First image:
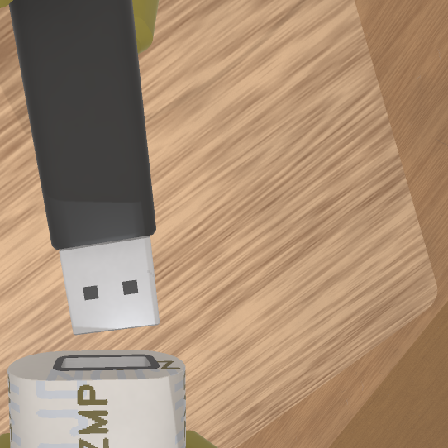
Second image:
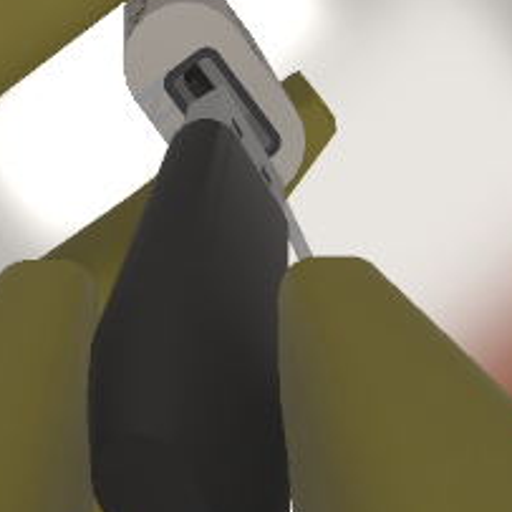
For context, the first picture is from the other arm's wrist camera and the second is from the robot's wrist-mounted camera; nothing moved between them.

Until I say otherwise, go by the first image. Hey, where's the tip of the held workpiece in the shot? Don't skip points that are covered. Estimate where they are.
(115,325)

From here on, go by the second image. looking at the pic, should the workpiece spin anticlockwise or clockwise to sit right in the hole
anticlockwise

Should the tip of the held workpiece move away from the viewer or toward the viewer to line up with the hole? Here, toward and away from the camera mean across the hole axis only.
Toward

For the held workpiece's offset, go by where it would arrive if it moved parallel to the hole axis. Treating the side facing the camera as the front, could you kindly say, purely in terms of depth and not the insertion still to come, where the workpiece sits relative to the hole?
Behind it

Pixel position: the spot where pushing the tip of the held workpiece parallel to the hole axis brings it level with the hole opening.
(230,124)

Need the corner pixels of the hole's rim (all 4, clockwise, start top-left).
(171,82), (207,54), (273,143), (237,170)

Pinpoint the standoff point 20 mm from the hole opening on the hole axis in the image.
(248,191)

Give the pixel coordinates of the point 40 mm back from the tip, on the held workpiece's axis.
(193,390)

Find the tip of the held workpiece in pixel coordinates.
(236,142)

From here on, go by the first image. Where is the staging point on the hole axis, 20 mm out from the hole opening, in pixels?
(102,223)

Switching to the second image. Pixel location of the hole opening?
(222,112)

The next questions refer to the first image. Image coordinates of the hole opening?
(105,362)

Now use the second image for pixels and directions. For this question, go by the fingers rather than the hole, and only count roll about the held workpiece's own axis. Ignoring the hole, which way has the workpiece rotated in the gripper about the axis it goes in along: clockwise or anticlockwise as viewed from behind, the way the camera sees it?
anticlockwise

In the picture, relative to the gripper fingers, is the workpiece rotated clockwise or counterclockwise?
It's rotated counterclockwise.

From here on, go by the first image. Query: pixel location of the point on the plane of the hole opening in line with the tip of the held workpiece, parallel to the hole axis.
(116,362)

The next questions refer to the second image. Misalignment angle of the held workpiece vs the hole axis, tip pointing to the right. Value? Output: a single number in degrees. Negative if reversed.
10

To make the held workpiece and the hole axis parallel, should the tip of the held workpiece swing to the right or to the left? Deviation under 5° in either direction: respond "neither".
Left

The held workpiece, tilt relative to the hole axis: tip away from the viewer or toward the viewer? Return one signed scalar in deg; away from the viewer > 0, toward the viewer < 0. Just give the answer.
5

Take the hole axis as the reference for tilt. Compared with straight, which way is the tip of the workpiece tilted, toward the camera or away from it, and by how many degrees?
Away from the camera, 5°
